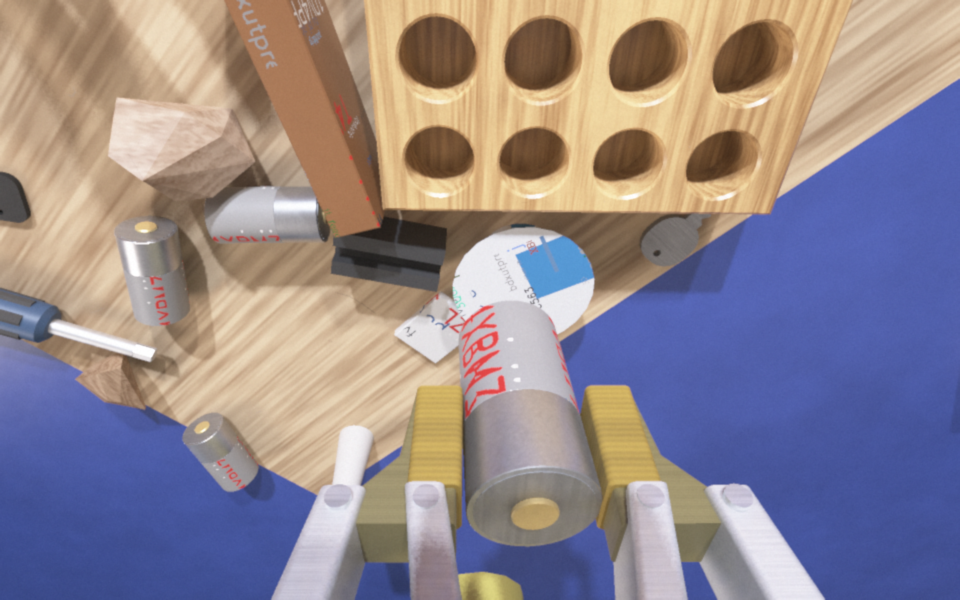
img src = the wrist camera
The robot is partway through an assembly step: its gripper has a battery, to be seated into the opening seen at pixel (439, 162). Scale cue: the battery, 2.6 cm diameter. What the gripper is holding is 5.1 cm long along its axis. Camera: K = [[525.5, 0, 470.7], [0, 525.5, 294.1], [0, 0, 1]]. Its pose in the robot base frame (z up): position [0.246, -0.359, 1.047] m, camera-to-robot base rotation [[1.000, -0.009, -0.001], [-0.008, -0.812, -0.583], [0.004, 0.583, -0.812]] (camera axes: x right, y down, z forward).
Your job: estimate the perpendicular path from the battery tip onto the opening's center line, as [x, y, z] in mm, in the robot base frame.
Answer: [-21.4, 13.4, 0.0]
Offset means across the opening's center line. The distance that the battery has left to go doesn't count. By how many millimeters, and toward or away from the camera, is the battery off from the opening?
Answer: 13 mm away from the camera.
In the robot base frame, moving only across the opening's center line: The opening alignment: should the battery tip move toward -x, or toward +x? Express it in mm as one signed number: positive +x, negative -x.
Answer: -21
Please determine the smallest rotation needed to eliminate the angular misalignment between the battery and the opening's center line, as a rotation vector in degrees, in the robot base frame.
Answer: [0, -2, 0]
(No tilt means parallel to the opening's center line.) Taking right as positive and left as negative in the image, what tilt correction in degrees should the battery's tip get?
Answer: 2°
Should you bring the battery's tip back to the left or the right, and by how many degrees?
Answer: The right, 2°
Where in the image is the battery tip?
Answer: (507, 338)
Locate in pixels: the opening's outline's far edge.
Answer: (440, 194)
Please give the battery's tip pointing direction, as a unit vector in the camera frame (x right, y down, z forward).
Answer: [-0.05, -0.58, 0.81]
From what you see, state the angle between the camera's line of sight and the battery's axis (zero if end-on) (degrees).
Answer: 41
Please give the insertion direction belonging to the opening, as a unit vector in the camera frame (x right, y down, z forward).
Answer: [0.00, -0.58, 0.81]
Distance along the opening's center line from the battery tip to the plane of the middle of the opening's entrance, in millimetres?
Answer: 90 mm
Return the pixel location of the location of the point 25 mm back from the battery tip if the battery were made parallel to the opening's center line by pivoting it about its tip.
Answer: (513, 410)
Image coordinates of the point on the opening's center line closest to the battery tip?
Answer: (423, 298)
